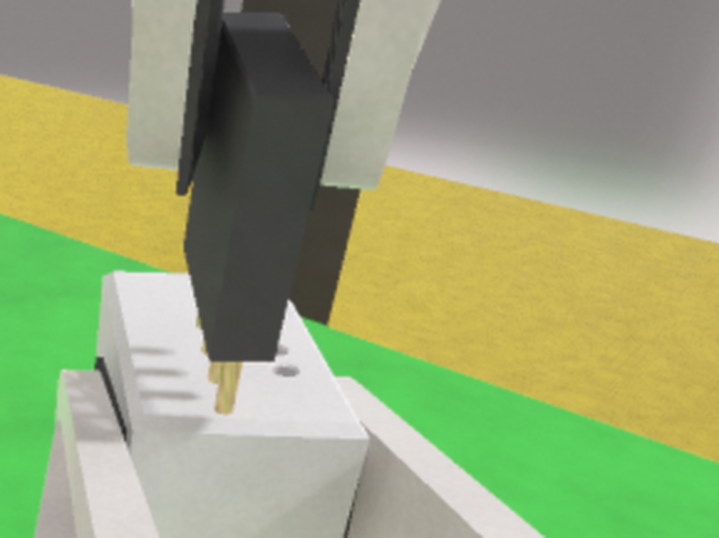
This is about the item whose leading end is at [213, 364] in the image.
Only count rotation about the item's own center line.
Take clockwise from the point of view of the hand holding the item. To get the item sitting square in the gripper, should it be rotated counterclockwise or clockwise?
clockwise
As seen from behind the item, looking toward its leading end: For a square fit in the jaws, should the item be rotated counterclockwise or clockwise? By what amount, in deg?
clockwise, 14 degrees
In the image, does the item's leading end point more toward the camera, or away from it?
away
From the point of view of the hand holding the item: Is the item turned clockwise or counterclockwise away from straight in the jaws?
counterclockwise
